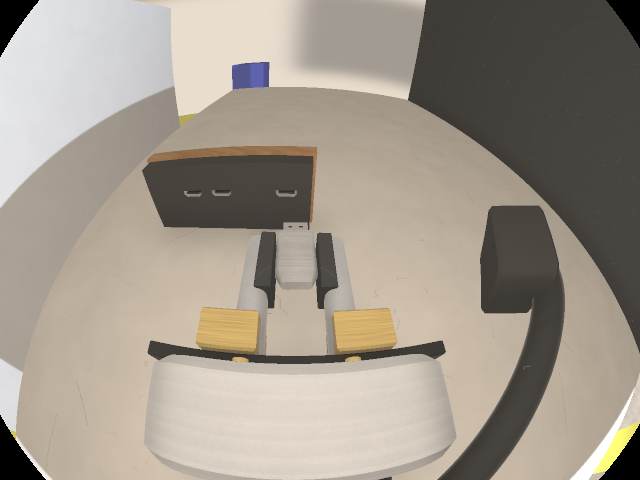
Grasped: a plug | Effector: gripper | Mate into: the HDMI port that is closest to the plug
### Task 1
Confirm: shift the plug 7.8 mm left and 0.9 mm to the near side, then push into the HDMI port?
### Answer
Not yet. Tilt the plug's rear end 2° left and 4° to the far side, pivoting on its tip. Then make that move, and push it straight in.
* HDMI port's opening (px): (286, 193)
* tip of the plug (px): (295, 225)
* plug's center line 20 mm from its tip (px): (295, 248)
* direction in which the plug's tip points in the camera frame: [-0.10, -0.65, 0.75]
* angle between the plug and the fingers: 5°
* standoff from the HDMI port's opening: 30.8 mm
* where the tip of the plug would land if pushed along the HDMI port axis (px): (297, 195)
